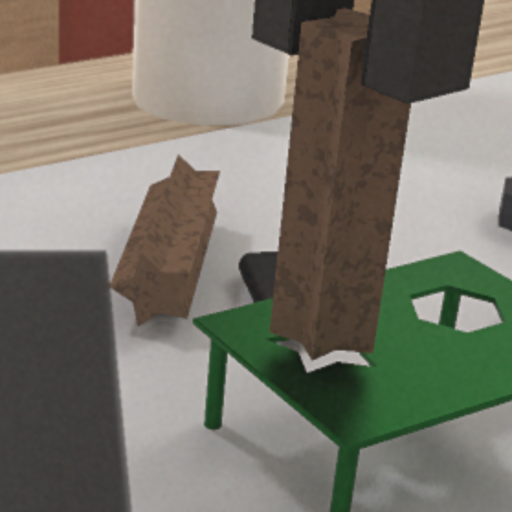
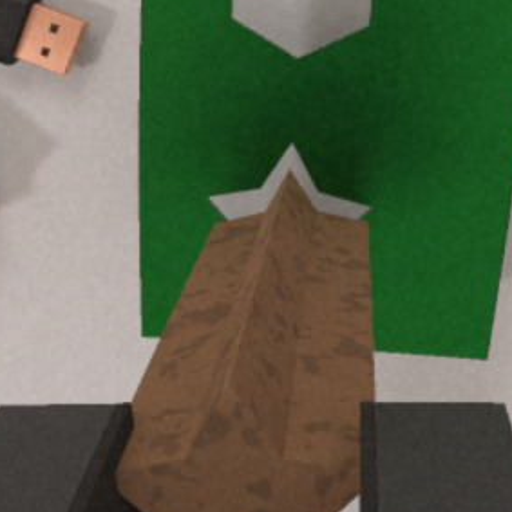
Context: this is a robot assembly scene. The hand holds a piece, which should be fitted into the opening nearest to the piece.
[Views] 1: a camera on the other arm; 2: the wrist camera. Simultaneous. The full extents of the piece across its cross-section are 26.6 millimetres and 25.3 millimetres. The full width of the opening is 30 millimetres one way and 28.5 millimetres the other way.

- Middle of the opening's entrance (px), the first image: [325, 344]
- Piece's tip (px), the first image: [324, 335]
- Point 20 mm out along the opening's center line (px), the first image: [334, 276]
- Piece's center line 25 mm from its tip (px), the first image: [335, 248]
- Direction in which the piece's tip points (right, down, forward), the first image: [0.00, 0.86, 0.50]
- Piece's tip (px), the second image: [291, 245]
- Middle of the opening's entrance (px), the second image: [287, 227]
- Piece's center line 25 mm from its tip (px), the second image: [281, 296]
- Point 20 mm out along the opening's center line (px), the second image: [278, 264]
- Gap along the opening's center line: 4 mm
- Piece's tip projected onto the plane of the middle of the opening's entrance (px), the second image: [293, 238]
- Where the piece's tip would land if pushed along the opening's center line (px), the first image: [322, 347]

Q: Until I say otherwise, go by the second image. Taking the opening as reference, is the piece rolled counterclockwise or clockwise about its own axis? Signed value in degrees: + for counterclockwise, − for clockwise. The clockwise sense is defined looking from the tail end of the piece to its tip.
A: +5

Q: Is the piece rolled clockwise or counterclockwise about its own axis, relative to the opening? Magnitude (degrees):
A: 5° counterclockwise

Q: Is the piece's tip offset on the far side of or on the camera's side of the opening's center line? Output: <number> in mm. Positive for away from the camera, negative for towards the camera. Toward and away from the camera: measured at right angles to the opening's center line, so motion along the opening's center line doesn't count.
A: +2

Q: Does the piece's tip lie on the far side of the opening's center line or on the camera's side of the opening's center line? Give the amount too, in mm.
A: 2 mm to the far side

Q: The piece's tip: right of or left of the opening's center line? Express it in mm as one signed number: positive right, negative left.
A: +1

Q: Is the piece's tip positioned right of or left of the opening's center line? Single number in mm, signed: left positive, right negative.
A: -1
